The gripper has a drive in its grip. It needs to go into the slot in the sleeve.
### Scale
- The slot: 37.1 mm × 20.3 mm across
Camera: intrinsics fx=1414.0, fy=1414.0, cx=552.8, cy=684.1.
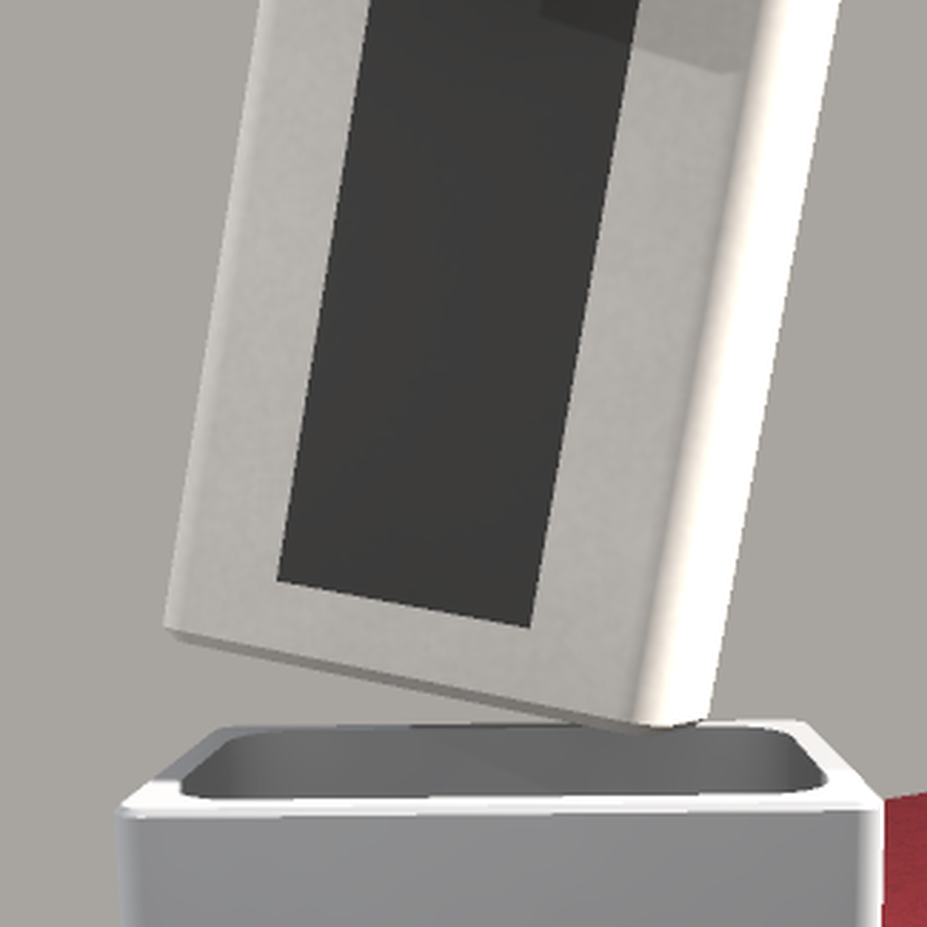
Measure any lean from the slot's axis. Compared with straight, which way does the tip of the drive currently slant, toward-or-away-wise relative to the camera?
Toward the camera
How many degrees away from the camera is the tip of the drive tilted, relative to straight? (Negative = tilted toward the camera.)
-4°
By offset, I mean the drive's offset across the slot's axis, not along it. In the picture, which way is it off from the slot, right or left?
left
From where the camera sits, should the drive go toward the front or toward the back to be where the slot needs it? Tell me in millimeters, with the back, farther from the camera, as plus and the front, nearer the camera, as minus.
-8.1 mm
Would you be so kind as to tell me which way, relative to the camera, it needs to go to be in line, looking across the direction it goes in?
Toward the camera
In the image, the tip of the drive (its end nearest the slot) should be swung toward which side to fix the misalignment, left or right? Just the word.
right
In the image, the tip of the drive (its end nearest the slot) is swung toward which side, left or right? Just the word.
left
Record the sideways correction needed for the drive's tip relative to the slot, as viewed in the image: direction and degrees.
Right, 11°
